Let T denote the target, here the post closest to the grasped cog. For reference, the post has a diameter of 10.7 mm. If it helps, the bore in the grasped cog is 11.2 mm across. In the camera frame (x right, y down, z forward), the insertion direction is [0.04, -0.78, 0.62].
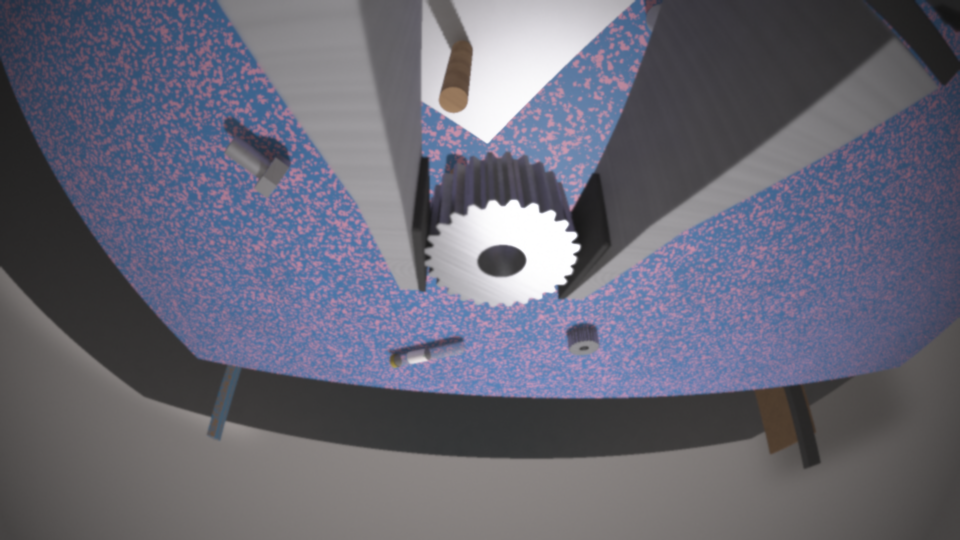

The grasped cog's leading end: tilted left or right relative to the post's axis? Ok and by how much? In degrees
left, 2°

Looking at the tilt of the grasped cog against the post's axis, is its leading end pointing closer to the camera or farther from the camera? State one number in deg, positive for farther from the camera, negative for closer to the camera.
1

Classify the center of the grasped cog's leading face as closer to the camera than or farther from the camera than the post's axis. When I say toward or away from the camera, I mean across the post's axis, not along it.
farther
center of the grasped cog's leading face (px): (498, 209)
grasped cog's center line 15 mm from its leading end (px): (501, 252)
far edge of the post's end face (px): (452, 113)
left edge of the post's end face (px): (438, 99)
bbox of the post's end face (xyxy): [438, 87, 468, 113]
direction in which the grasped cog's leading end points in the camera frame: [0.01, -0.77, 0.64]
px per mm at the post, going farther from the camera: 2.4

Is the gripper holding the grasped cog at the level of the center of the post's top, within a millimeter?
no
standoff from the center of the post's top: 55.8 mm
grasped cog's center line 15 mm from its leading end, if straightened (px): (499, 253)
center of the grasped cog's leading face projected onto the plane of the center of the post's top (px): (495, 110)
